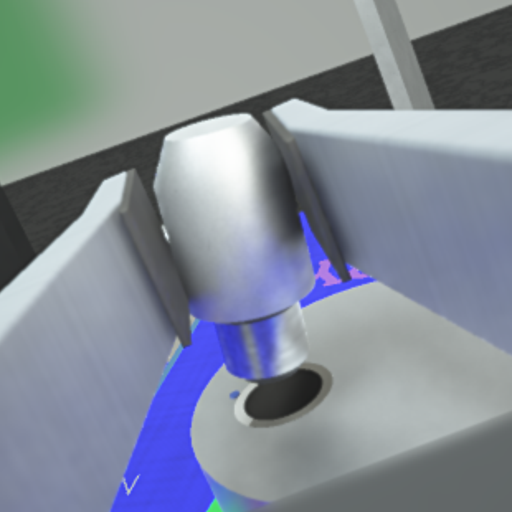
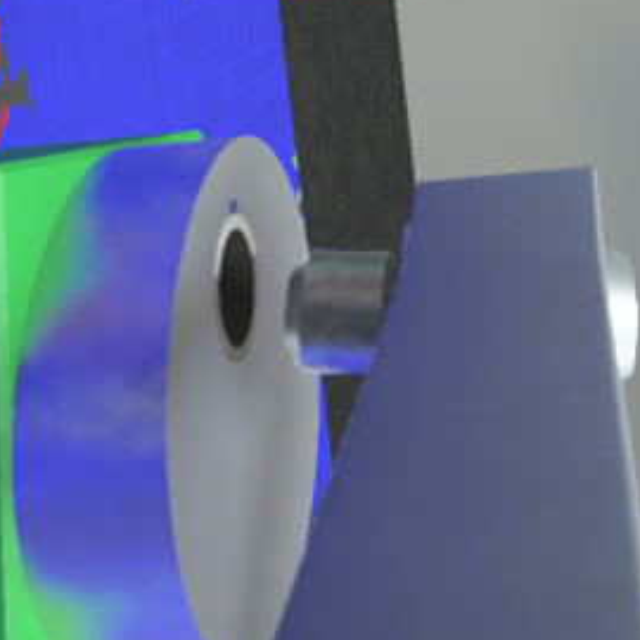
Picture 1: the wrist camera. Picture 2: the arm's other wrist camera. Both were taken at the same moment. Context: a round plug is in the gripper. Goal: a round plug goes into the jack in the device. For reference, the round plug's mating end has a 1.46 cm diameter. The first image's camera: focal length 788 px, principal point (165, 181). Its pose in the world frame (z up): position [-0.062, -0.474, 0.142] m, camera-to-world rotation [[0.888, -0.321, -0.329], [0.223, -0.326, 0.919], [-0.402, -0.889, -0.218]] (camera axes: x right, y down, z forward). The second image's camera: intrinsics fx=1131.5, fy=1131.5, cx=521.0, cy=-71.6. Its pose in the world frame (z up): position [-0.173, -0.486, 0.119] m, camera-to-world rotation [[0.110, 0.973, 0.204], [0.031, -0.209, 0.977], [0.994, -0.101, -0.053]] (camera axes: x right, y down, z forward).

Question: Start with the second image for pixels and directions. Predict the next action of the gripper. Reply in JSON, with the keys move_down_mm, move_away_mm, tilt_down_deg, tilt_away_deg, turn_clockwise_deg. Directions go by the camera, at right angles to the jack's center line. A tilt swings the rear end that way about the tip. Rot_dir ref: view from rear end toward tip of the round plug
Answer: {"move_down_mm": -3.4, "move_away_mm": 3.3, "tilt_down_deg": -6, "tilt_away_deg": -7, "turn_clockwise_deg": 0}
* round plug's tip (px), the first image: (270, 368)
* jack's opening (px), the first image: (282, 393)
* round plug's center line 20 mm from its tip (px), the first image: (242, 259)
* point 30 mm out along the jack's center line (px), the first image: (217, 246)
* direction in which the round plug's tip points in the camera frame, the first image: [0.26, 0.94, 0.21]
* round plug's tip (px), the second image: (291, 310)
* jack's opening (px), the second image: (237, 287)
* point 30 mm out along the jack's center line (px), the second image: (466, 267)
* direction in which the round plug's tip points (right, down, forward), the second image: [-1.00, -0.03, -0.03]
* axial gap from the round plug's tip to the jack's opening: 8 mm
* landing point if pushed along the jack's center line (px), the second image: (229, 315)
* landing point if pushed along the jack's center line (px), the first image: (287, 407)

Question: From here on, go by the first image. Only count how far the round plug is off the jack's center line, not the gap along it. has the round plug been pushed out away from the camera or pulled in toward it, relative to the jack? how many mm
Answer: pulled in toward the camera, 5 mm

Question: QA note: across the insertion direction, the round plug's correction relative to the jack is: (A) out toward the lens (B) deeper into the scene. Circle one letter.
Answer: B
